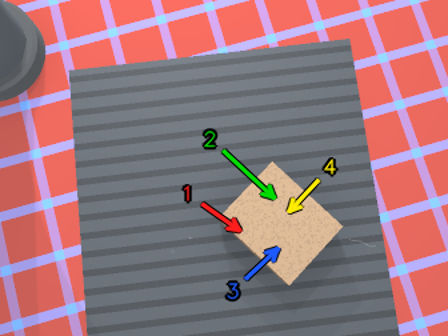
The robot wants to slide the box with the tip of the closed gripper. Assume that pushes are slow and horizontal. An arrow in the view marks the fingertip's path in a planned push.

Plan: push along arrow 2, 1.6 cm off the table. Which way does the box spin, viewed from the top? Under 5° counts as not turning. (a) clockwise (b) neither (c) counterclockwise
a
